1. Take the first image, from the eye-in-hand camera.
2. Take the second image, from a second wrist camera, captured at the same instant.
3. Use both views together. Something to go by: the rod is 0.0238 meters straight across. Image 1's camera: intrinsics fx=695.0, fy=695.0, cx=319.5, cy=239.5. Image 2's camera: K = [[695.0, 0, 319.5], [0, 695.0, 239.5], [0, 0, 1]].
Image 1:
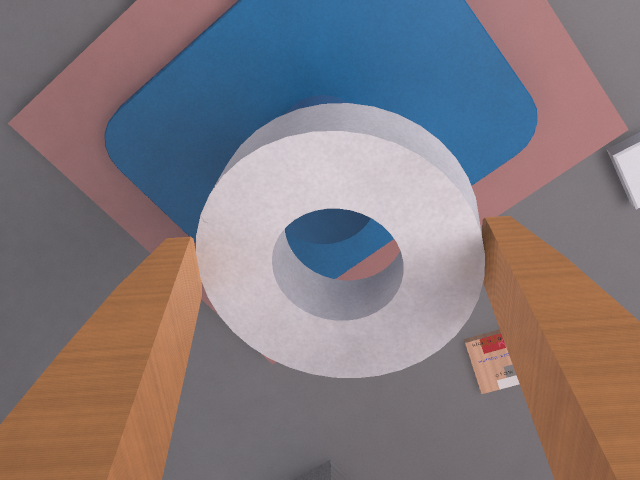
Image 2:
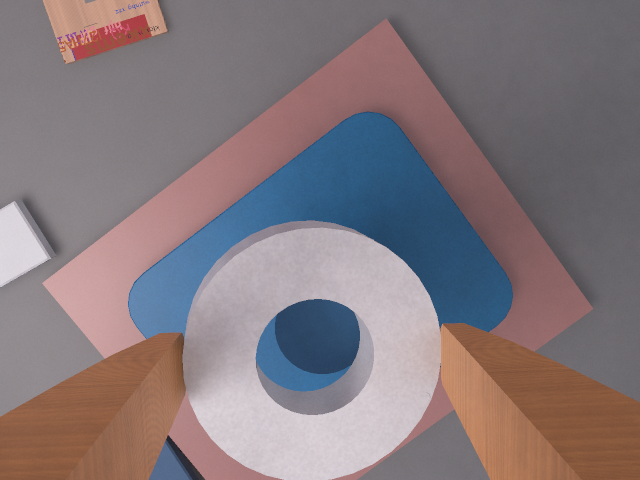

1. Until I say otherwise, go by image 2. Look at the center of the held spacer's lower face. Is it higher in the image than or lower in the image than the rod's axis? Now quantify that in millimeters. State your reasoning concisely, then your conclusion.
Leading end at (306, 338), rod at (322, 327)
Gap along the axis ≈ 13.2 mm
Pushed straight on, it lands at (306, 324)
Its miss has a component of 3.8 px toward the top of the picture
Scale that way ≈ 3.93 px/mm
Offset = 3.8 / 3.93 = 1.0 mm
Final answer: higher, 1.0 mm
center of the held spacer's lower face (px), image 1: (344, 229)
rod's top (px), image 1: (323, 197)
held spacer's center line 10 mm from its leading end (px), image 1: (339, 254)
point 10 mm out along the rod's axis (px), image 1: (324, 219)
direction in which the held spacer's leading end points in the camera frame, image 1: [0.12, -0.50, 0.86]
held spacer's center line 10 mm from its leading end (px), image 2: (312, 351)
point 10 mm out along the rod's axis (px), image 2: (324, 339)
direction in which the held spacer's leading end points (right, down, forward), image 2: [-0.15, -0.13, 0.98]
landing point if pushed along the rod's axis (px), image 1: (342, 201)
